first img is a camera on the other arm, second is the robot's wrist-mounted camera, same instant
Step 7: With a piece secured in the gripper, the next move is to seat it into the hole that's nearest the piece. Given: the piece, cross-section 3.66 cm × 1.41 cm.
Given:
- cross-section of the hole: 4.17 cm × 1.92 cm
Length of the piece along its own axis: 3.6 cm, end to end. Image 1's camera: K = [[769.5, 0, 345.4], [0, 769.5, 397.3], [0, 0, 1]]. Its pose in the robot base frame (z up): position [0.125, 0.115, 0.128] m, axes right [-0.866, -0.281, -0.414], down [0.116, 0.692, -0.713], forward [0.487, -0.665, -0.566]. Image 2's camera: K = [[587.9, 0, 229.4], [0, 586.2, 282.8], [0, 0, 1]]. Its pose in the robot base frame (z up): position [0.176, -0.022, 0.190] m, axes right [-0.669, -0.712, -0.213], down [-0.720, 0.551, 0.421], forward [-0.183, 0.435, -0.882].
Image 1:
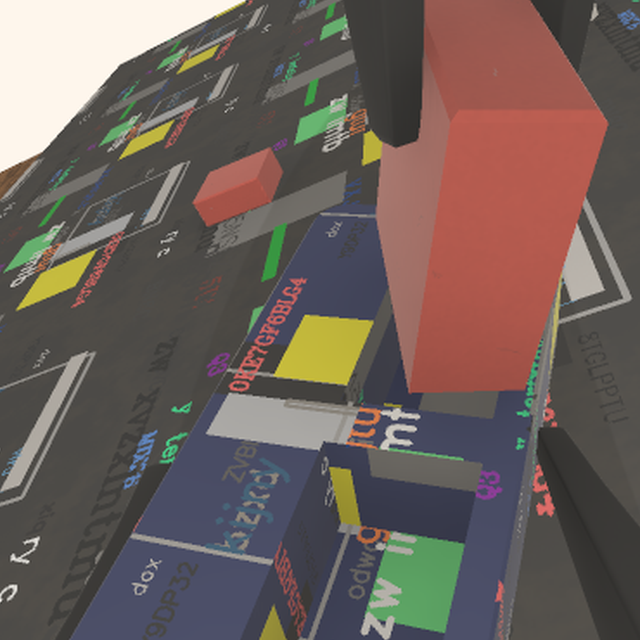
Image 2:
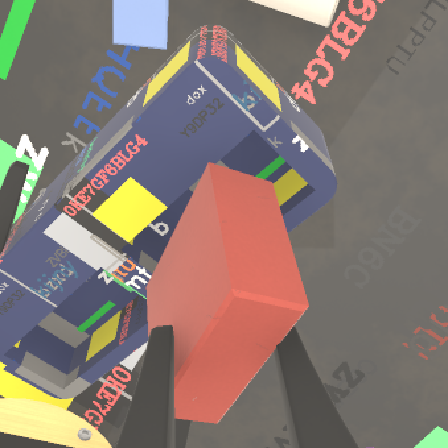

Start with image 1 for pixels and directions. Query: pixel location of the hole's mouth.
[448, 306]
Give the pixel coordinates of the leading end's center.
[441, 297]
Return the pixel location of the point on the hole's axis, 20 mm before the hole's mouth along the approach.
[442, 176]
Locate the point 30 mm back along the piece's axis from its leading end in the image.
[479, 81]
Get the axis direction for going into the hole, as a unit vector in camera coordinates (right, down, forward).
[0.13, 0.71, 0.69]
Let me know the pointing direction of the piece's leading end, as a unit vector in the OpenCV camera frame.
[-0.05, 0.68, 0.73]
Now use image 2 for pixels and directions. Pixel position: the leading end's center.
[204, 235]
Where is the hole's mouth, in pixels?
[214, 221]
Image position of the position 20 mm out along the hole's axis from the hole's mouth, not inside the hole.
[212, 276]
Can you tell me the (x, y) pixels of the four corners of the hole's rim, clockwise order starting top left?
[120, 249], [253, 129], [315, 190], [182, 295]
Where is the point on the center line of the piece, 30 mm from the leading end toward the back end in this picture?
[220, 343]
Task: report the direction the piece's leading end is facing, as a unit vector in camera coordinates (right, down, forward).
[-0.13, -0.71, 0.69]
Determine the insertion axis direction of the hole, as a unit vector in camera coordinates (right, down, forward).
[-0.01, -0.62, 0.78]
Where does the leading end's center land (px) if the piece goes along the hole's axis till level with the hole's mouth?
[205, 227]
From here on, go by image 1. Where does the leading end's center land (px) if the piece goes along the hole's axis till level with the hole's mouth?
[442, 317]
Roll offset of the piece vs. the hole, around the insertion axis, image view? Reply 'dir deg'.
ccw 21
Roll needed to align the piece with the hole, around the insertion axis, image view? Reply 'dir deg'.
cw 21
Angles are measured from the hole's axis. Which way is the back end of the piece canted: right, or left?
It's canted right.
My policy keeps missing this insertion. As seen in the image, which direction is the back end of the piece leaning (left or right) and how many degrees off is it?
Right, 10 degrees
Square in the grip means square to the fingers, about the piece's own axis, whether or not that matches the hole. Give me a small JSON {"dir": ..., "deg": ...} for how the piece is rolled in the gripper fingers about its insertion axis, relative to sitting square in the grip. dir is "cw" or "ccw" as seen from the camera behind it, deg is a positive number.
{"dir": "cw", "deg": 28}
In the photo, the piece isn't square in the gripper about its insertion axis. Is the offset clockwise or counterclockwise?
Clockwise
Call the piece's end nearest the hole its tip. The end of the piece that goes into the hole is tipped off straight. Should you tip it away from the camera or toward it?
toward
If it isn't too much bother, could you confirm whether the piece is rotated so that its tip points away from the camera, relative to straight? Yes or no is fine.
Yes
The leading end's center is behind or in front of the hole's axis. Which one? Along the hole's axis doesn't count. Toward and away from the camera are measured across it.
in front
